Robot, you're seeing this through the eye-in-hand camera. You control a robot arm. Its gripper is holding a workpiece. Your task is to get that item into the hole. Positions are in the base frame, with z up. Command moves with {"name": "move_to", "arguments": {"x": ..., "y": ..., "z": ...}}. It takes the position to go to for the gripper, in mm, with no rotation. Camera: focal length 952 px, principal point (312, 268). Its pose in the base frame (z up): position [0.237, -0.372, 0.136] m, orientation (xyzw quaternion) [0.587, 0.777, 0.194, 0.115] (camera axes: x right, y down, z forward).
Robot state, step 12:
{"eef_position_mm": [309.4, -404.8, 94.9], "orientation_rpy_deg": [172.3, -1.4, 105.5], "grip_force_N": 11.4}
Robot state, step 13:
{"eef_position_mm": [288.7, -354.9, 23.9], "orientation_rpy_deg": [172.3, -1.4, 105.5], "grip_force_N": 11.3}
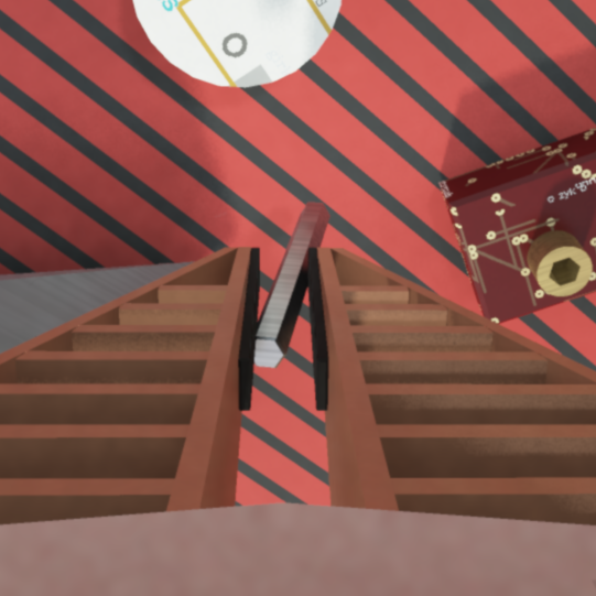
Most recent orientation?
[172.3, -1.4, 105.5]
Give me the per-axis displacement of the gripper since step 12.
[-20.7, 49.9, -71.0]
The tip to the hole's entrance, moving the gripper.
{"name": "move_to", "arguments": {"x": 290.2, "y": -311.0, "z": 17.4}}
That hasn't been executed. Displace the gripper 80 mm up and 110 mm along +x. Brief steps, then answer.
Now at [288.7, -354.9, 23.9]
Move by [110.0, 0.0, 80.0]
x: 288.7 + 110.0 = 398.7
y: -354.9 + 0.0 = -354.9
z: 23.9 + 80.0 = 103.9
=> {"name": "move_to", "arguments": {"x": 398.7, "y": -354.9, "z": 103.9}}
